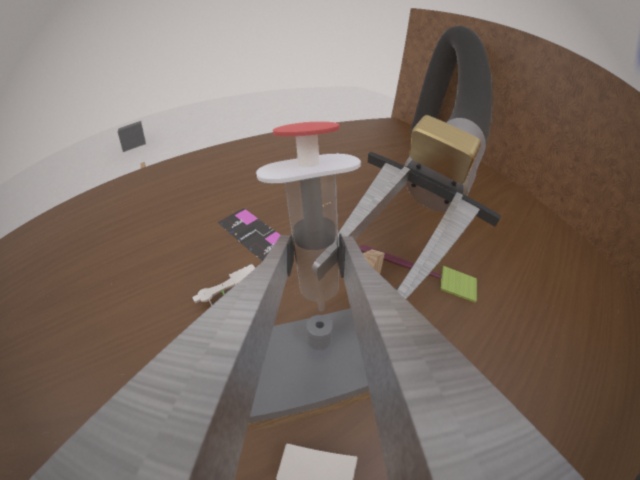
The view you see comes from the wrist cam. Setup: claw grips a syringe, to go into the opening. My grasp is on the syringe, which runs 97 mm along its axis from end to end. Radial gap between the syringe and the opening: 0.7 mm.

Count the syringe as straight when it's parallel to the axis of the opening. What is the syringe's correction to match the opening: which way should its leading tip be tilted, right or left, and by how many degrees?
Left, 5 degrees
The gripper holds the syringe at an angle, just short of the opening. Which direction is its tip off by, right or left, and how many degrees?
Right, 5 degrees
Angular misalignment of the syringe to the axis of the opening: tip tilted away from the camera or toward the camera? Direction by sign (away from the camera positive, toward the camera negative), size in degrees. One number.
0
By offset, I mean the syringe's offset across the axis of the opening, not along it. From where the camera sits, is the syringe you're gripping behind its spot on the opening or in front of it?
In front
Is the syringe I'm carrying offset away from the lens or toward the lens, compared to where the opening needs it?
It's offset toward the lens.
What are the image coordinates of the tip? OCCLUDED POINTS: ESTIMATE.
[321, 309]
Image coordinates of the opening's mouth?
[319, 324]
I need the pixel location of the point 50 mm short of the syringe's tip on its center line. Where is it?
[314, 234]
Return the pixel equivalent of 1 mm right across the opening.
1.6
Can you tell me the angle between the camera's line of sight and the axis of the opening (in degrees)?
37°
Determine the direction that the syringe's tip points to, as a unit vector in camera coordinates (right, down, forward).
[0.06, 0.83, 0.56]
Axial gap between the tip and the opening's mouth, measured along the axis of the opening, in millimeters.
16.8 mm
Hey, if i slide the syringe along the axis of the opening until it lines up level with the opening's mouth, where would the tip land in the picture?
[320, 326]
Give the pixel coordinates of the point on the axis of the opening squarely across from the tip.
[320, 307]
